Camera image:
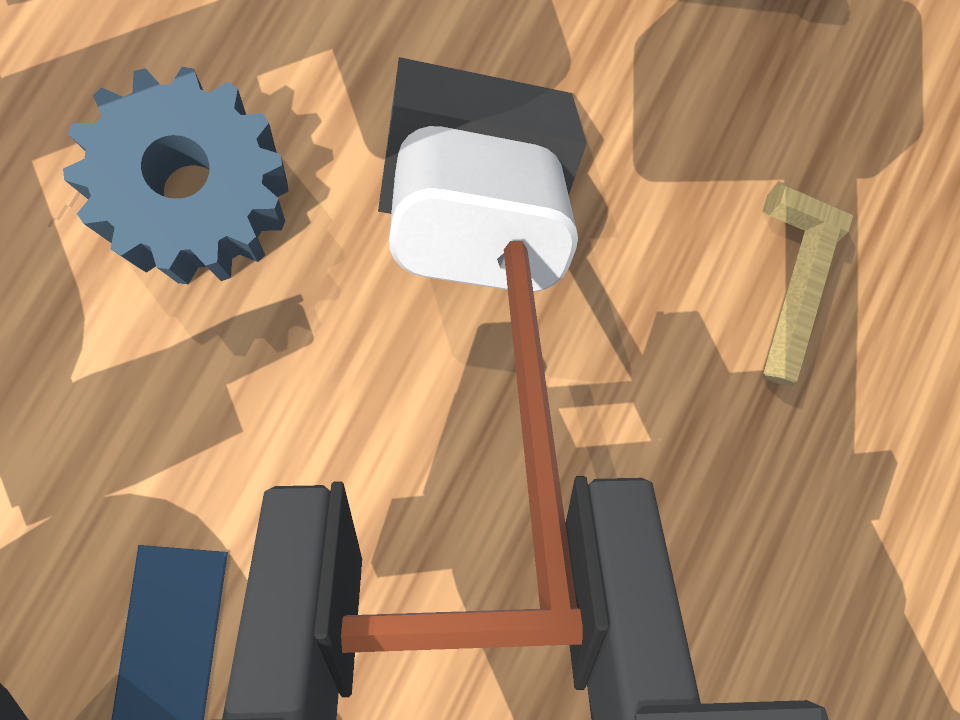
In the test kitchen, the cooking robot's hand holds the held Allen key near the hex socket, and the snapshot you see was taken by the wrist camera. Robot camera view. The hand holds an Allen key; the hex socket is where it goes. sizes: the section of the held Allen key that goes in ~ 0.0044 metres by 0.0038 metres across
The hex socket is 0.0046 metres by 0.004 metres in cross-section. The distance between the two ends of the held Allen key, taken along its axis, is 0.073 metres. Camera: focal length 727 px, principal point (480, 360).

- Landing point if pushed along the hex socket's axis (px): (514, 244)
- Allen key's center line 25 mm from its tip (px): (526, 344)
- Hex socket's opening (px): (508, 261)
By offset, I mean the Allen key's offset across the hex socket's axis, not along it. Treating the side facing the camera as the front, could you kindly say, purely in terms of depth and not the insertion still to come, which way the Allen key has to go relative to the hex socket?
Toward the back
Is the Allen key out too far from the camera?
No
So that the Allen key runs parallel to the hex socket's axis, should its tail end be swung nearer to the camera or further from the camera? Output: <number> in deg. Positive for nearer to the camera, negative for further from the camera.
2
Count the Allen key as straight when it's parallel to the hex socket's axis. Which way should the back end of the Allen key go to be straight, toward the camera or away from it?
Toward the camera, by 2°.
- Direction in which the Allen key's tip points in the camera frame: [-0.04, -0.72, 0.69]
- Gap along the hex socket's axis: 1 mm
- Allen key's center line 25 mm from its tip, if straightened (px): (526, 340)
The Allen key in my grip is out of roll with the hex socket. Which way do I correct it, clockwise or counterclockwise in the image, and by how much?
Clockwise, by 12°.
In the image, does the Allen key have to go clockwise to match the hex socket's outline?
Yes.
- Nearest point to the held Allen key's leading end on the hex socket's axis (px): (509, 265)
